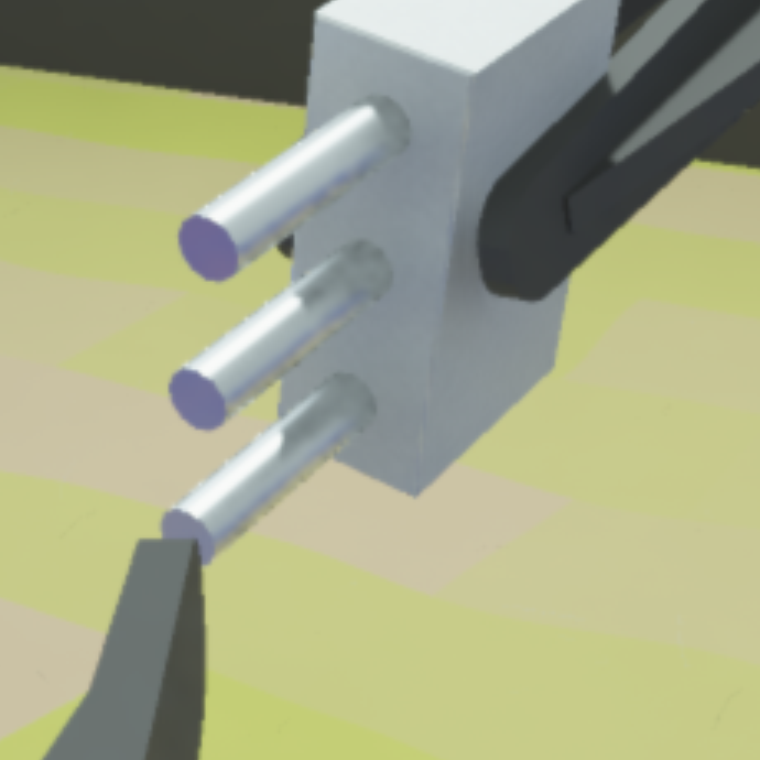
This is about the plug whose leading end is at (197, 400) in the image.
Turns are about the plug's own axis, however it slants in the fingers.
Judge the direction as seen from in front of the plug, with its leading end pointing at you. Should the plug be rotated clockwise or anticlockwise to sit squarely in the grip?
anticlockwise
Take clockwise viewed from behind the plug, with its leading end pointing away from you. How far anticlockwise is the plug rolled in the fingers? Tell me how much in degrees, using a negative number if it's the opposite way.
14
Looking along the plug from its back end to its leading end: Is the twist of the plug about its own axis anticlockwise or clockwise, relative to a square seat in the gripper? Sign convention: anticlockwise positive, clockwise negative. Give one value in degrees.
14
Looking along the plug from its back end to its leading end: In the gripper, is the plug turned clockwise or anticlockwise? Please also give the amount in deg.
14° anticlockwise
